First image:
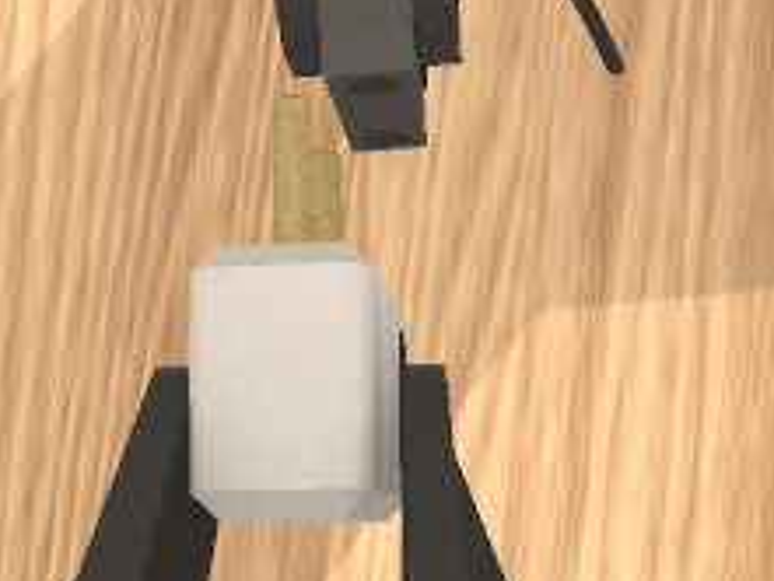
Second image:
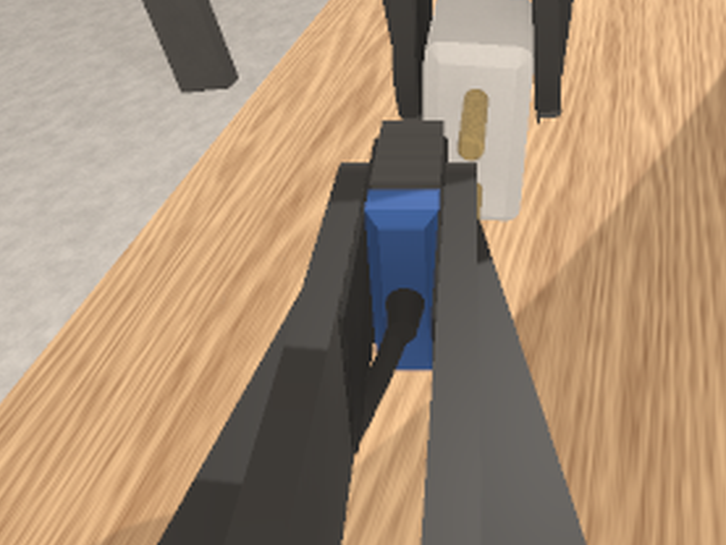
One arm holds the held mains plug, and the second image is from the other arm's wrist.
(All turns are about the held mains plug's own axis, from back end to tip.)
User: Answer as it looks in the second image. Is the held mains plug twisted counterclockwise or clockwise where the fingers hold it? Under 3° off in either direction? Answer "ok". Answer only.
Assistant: Clockwise
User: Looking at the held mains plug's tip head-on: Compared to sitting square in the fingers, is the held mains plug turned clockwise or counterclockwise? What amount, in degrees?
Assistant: Clockwise, 7°
